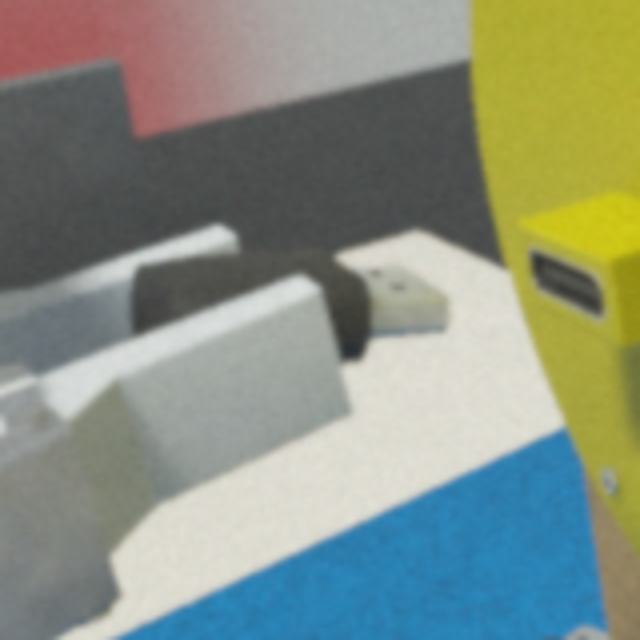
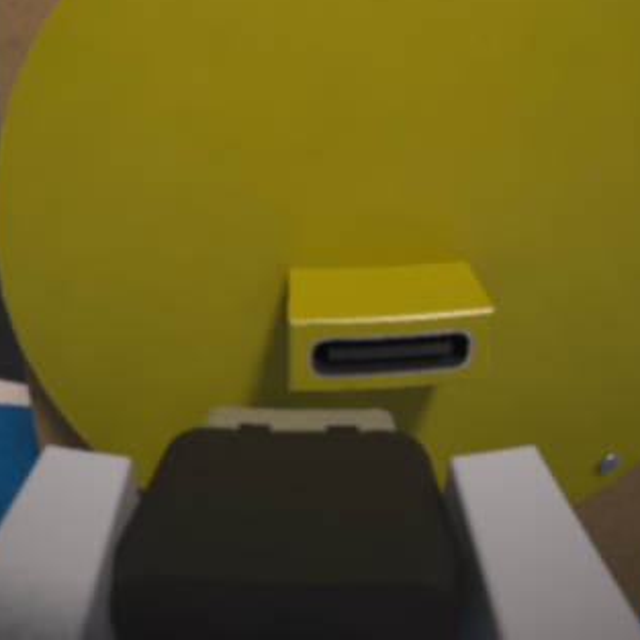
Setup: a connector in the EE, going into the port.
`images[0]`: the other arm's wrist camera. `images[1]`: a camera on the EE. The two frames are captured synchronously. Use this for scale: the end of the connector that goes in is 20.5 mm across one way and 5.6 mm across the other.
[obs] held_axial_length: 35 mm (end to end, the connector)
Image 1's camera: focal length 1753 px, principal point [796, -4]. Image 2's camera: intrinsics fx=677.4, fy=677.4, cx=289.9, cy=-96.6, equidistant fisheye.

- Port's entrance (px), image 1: [565, 282]
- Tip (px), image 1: [422, 297]
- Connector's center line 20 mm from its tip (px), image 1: [274, 308]
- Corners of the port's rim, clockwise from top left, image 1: [528, 246], [599, 278], [606, 321], [534, 287]
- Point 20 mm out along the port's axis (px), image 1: [427, 327]
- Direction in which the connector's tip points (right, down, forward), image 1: [0.84, 0.02, 0.54]
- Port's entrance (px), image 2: [391, 355]
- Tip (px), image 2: [299, 429]
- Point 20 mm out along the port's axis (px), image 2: [416, 446]
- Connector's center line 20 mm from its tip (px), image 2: [292, 523]
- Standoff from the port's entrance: 16 mm
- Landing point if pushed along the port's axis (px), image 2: [298, 359]
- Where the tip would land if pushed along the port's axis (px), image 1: [525, 265]

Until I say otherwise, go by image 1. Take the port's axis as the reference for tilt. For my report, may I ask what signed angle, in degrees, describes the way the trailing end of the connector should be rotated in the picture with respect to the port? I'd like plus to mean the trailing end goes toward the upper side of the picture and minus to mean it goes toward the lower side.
-13°

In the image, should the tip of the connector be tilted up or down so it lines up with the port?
up

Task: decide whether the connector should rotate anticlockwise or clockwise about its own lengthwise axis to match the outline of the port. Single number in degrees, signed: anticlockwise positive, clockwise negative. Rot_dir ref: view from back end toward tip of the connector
0

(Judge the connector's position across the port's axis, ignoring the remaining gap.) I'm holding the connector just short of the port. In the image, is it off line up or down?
up

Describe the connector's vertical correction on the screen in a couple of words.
Move it down

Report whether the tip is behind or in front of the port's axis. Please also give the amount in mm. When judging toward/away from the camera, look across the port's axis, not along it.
12 mm behind

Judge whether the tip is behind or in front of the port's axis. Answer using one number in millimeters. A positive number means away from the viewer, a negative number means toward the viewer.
12

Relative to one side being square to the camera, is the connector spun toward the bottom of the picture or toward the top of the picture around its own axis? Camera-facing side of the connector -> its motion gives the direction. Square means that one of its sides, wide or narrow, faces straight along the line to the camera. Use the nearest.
Down
